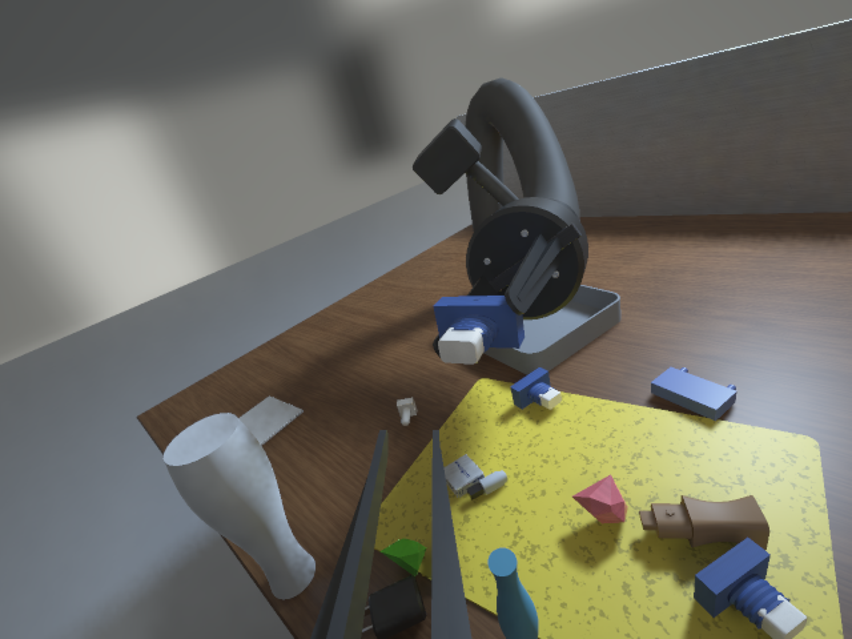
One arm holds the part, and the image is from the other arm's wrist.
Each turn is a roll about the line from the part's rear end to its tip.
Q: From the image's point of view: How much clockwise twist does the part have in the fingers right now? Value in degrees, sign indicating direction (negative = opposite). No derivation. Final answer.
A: 32
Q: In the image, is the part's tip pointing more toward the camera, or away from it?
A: Toward
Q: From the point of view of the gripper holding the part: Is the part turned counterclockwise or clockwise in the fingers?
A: Counterclockwise
